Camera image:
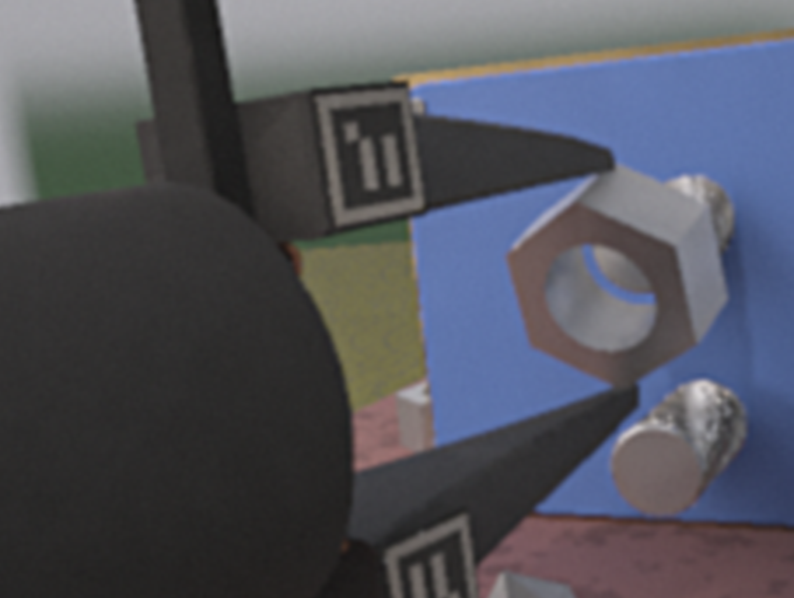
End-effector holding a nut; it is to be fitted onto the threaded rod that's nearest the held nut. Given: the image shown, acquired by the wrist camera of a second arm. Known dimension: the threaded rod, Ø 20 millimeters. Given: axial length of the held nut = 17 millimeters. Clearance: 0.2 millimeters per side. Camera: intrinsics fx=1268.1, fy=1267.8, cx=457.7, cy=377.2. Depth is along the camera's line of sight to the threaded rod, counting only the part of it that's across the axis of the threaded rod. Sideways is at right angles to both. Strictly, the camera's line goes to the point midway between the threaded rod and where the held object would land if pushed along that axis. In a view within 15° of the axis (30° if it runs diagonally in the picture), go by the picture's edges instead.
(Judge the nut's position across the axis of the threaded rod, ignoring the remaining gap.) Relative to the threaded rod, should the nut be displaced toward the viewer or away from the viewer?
Away from the viewer

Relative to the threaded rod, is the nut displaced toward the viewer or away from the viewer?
Toward the viewer

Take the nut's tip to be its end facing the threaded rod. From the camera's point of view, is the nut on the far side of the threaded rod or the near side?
The near side

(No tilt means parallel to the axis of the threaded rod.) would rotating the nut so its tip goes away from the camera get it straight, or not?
yes

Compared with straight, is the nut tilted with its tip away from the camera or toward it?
It's tilted with its tip toward the camera.

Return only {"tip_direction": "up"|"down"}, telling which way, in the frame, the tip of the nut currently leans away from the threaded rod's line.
{"tip_direction": "up"}

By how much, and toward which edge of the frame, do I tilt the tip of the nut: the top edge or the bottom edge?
15° toward the bottom edge

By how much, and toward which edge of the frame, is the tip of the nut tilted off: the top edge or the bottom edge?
15° toward the top edge
